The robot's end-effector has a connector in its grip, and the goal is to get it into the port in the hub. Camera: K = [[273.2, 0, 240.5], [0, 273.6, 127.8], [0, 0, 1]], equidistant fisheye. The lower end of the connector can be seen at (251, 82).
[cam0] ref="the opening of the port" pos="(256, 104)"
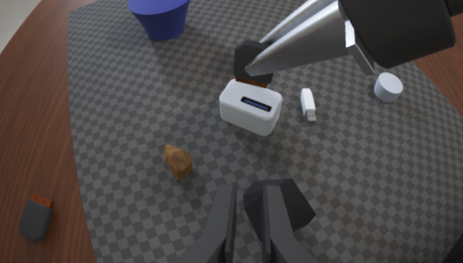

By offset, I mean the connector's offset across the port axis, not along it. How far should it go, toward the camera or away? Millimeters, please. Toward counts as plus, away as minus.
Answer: +11 mm
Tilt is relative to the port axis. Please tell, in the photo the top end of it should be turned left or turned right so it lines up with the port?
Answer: left
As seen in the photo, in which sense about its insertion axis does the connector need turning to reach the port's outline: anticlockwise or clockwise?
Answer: clockwise
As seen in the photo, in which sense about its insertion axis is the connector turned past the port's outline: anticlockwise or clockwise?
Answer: anticlockwise
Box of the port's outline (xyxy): [240, 96, 272, 112]
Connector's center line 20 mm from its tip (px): (253, 66)
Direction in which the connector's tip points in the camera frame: [-0.08, 0.55, 0.83]
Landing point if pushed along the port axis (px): (250, 94)
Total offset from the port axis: 12 mm
